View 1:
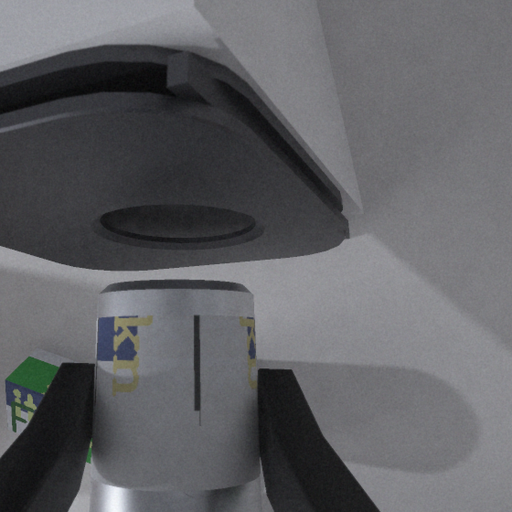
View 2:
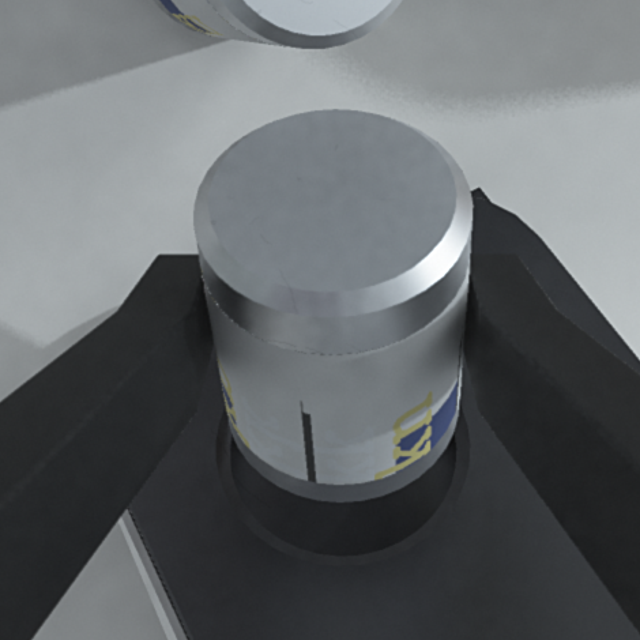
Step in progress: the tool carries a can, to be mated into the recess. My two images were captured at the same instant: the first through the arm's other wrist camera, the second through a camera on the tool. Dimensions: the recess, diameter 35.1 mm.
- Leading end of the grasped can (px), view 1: (175, 286)
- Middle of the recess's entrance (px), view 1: (177, 230)
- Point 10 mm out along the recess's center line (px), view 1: (176, 274)
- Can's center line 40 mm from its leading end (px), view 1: (175, 493)
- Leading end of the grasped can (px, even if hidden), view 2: (343, 405)
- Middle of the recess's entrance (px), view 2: (342, 442)
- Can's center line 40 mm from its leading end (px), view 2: (333, 222)
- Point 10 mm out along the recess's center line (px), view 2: (342, 410)
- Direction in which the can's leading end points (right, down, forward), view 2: [0.03, 0.68, 0.73]
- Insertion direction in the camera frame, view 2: [0.01, 0.63, 0.78]
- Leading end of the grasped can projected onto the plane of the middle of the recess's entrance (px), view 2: (343, 445)
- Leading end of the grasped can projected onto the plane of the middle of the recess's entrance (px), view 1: (177, 229)
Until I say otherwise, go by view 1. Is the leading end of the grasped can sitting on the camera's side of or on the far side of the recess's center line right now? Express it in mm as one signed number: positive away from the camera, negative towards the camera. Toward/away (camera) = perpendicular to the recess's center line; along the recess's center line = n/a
-0.5
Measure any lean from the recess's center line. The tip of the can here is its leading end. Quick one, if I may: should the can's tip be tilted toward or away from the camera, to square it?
Away
